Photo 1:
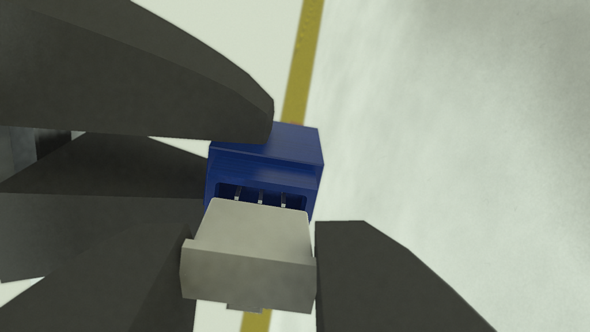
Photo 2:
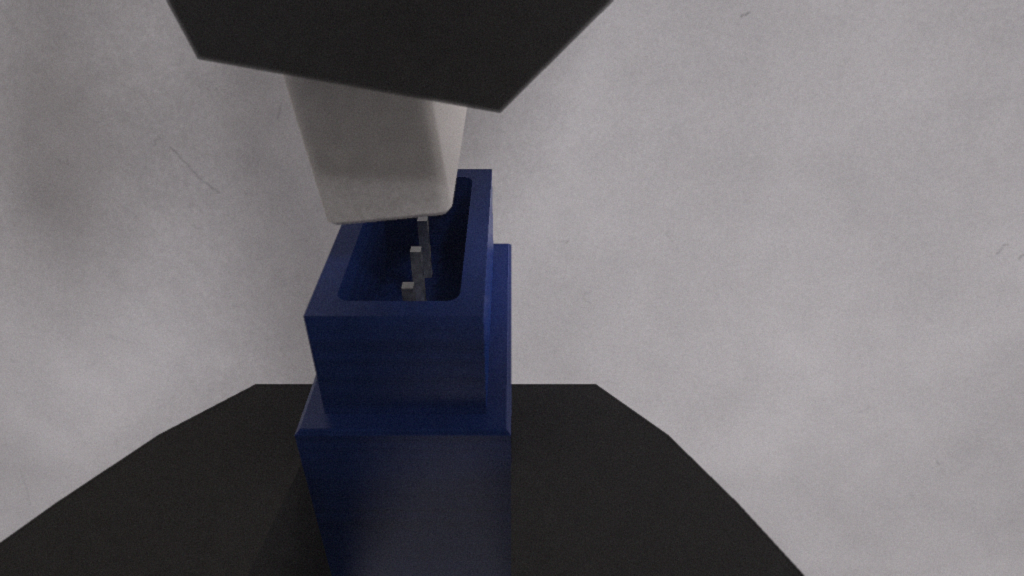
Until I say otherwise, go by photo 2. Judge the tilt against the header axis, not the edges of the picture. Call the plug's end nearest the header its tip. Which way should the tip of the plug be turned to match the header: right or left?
Left
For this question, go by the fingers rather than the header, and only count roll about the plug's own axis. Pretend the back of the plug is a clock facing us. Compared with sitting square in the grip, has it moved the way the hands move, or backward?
It has moved the way the hands move, 11°.
